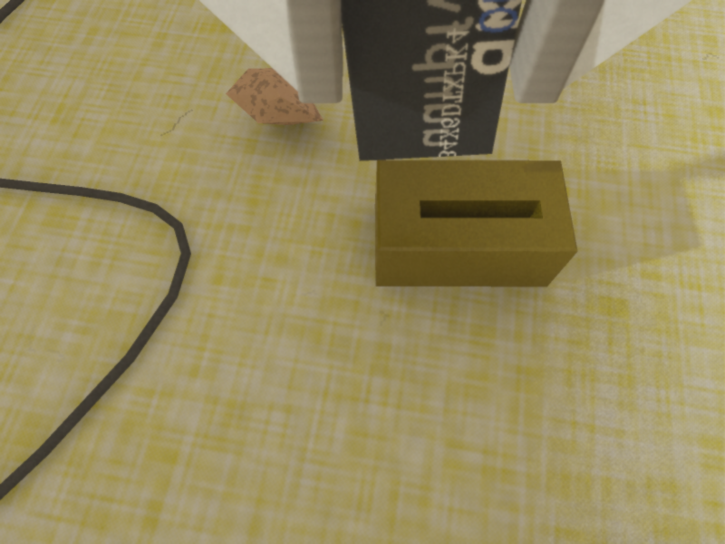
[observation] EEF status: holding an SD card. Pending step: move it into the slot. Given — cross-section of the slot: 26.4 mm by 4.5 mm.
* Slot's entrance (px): (480, 209)
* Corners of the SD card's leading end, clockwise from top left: (359, 153), (490, 146), (492, 154), (359, 161)
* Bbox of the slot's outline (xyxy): [419, 200, 543, 218]
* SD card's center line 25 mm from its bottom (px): (428, 30)
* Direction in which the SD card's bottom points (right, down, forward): [0.08, 0.50, 0.86]
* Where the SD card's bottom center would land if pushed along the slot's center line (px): (415, 208)

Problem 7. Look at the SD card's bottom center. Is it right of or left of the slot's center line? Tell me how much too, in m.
Left, 0.0136 m

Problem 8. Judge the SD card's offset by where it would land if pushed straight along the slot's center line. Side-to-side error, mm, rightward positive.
-13.6 mm

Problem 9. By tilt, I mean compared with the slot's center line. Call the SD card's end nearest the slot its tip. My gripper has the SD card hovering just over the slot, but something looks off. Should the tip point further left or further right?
Further left.

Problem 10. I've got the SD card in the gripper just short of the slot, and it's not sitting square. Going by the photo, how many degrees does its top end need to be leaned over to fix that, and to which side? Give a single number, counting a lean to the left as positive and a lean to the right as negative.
-6.4°

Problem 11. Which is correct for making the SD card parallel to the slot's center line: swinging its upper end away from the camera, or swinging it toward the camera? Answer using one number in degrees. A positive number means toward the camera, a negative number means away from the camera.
4.4

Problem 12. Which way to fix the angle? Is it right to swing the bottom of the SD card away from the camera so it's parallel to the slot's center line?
Yes
